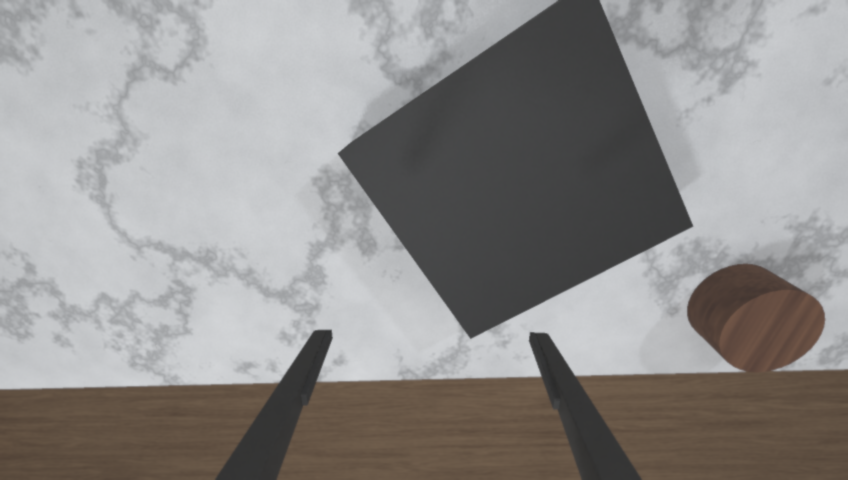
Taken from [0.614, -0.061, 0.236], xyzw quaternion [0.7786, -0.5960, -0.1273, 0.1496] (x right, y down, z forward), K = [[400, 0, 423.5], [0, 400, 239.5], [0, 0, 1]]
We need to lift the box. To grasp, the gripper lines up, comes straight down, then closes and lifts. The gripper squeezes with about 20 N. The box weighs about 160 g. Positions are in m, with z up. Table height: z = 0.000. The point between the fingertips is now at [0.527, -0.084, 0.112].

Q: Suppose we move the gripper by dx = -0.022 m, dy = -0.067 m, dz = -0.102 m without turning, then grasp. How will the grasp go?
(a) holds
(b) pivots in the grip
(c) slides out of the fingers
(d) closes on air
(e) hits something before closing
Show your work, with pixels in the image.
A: Open fingertips: [466, 290] and [580, 291]
Their height above the table: 0.011 m
Way in: a finger hits the box at [466, 313].
Answer: e

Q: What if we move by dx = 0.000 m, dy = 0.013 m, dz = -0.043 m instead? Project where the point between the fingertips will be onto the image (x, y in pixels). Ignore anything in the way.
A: [404, 273]

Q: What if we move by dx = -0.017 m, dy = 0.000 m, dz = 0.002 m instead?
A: [418, 373]

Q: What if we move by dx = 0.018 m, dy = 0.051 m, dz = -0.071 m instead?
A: [344, 199]

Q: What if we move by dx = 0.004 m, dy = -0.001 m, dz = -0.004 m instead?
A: [436, 319]
